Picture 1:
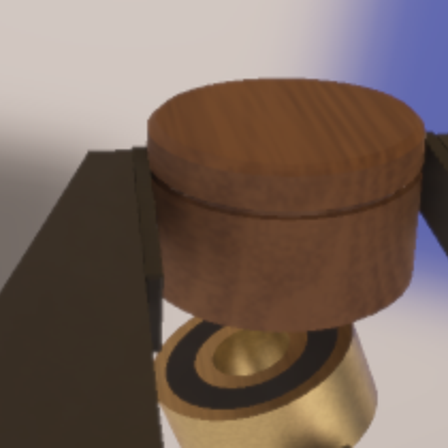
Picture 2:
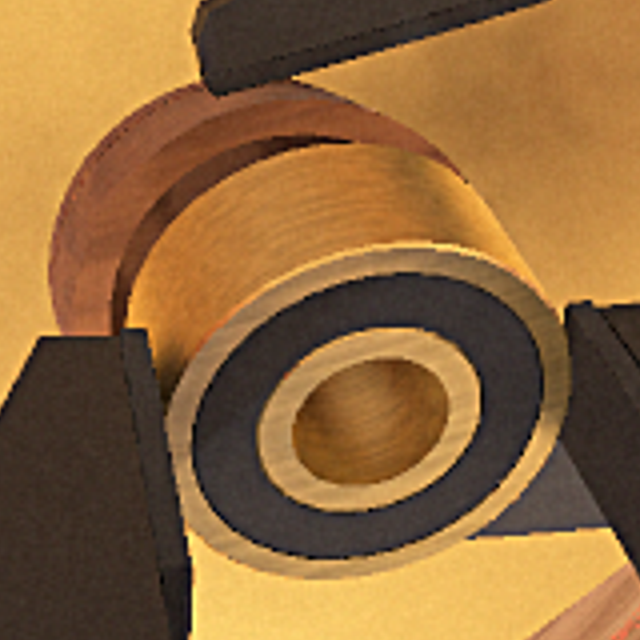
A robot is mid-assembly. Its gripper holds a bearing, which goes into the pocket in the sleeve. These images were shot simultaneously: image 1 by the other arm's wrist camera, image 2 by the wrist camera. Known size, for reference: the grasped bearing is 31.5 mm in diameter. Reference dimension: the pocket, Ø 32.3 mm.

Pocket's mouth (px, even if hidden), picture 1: (279, 265)
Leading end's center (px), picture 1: (250, 349)
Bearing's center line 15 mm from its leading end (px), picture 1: (278, 415)
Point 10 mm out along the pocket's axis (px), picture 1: (275, 321)
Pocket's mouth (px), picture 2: (292, 312)
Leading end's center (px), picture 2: (320, 312)
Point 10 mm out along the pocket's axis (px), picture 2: (318, 337)
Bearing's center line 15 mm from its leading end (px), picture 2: (368, 418)
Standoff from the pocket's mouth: 15.0 mm
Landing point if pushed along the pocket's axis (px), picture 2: (281, 276)
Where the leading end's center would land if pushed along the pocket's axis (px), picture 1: (255, 266)

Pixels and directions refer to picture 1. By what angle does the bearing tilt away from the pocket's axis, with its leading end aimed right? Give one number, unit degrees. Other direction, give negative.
-19

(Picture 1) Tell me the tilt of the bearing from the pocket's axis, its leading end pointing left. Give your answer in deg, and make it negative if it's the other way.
19

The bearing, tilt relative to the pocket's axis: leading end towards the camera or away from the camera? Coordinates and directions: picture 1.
Towards
